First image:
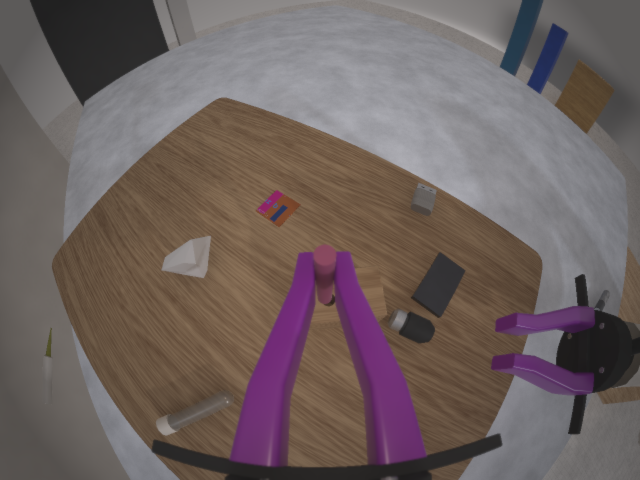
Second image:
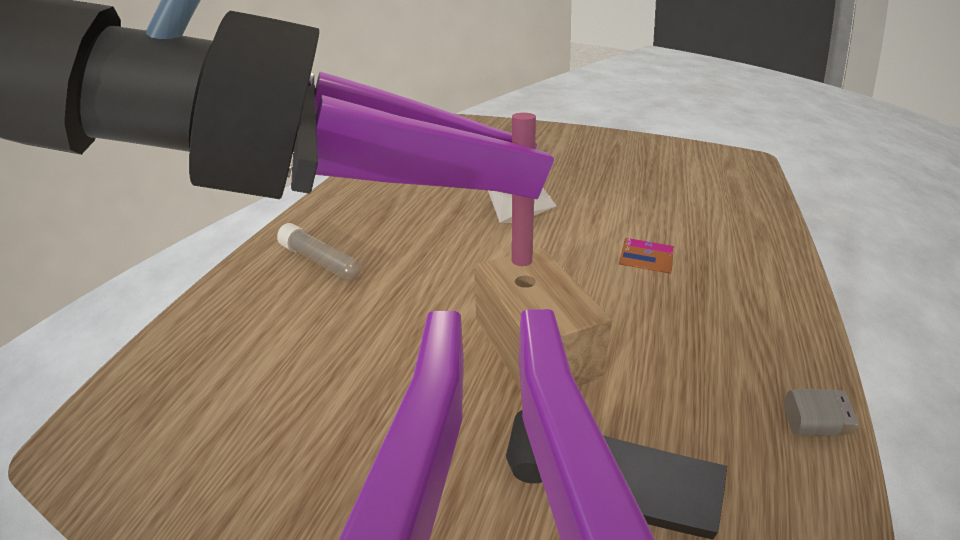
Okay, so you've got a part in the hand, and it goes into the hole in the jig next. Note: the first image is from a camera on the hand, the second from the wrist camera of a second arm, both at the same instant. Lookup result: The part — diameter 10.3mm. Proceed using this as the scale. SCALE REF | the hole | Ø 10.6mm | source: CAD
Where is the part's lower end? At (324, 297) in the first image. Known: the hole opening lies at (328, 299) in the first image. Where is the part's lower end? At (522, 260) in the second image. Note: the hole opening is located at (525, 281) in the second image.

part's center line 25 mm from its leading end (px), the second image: (522, 215)
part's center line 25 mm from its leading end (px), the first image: (324, 286)
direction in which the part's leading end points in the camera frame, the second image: [0.03, 0.83, 0.56]
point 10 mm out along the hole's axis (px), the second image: (525, 264)

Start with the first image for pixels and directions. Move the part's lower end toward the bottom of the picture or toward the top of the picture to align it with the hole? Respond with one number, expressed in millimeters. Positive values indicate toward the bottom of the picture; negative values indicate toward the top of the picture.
-0.8
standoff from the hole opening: 10.8 mm
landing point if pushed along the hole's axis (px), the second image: (521, 278)
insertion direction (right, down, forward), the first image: [0.02, 0.48, 0.87]
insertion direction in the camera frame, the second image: [0.03, 0.83, 0.56]
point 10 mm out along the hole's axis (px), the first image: (328, 296)
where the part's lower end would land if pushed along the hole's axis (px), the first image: (324, 300)
